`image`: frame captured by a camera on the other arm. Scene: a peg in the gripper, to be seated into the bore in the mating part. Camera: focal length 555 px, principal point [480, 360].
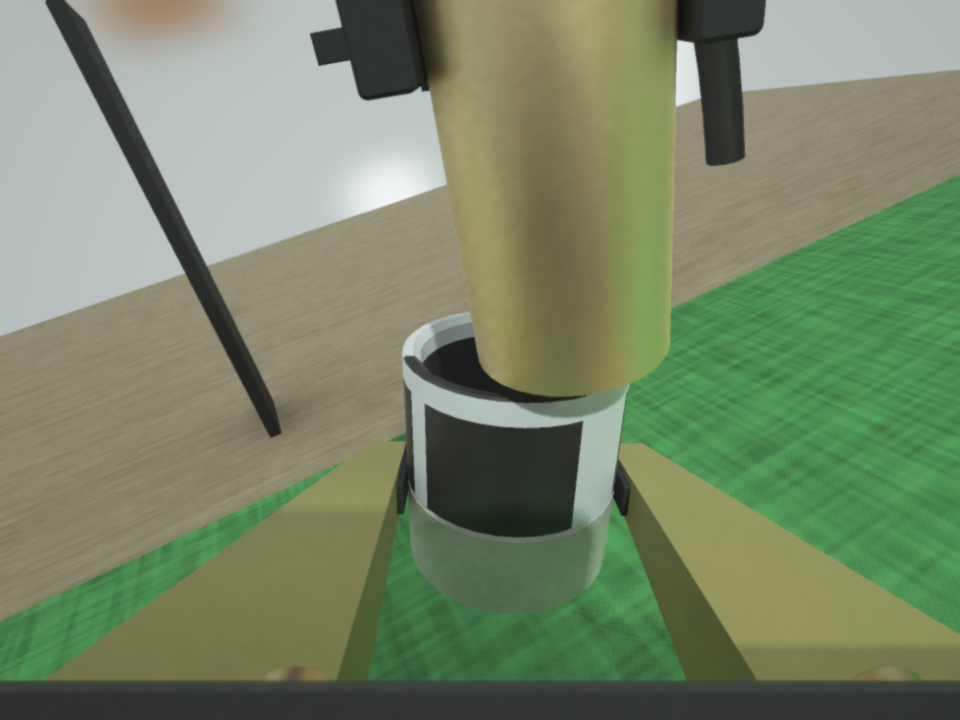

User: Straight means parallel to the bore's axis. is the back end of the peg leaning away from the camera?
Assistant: no
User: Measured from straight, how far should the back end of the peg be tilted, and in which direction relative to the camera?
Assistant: 8°, away from the camera
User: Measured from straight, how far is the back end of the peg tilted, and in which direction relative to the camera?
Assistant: 8°, toward the camera
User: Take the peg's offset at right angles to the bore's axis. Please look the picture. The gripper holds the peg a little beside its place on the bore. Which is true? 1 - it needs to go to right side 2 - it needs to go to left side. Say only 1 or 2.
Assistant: 2
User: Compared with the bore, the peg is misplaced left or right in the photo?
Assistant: Right
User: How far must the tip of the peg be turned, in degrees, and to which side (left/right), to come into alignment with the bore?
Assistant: 9 degrees, left
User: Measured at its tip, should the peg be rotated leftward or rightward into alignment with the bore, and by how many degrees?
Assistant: Leftward, 9°
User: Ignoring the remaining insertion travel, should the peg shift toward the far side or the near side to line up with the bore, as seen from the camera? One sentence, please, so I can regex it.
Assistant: It should shift toward the far side.
